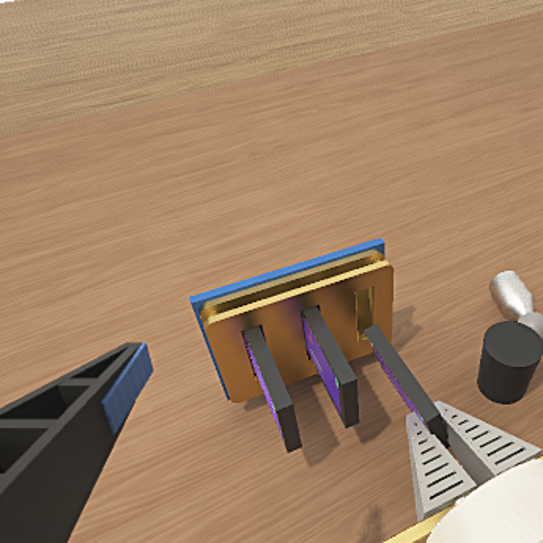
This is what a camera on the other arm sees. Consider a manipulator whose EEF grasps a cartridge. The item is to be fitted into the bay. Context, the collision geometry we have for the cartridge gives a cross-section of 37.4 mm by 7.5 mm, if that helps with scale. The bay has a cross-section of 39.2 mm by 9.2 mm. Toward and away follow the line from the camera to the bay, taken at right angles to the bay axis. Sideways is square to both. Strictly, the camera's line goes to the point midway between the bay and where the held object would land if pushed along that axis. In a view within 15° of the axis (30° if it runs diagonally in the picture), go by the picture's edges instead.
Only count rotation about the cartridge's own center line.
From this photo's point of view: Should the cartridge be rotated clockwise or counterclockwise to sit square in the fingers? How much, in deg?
Clockwise, 16°
